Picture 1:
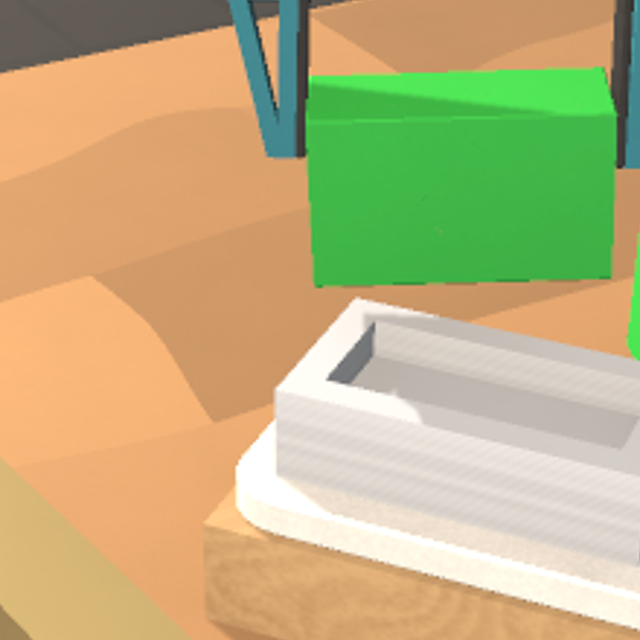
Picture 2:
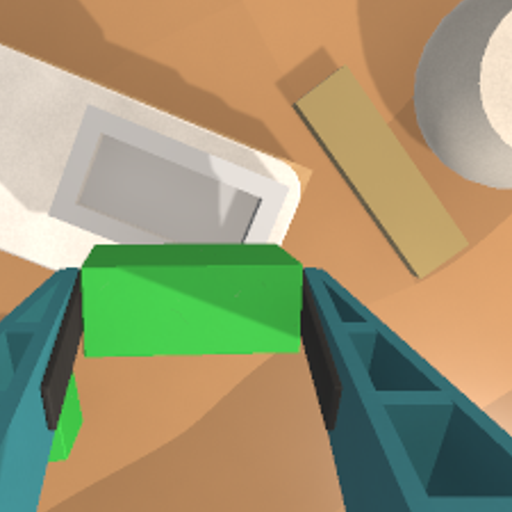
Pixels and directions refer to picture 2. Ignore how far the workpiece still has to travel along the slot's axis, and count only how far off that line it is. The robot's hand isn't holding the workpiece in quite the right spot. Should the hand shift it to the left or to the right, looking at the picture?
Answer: It should shift it to the left.

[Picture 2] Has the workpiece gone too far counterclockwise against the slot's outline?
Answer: Yes

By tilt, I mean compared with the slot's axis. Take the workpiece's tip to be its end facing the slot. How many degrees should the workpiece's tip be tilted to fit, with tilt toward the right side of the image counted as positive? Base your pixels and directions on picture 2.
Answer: 4°

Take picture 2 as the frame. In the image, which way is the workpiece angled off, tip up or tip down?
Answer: Tip up

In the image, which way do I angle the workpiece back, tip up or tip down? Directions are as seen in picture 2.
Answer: Tip down

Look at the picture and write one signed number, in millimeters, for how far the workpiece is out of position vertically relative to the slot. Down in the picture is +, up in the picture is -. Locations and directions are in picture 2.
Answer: +17 mm
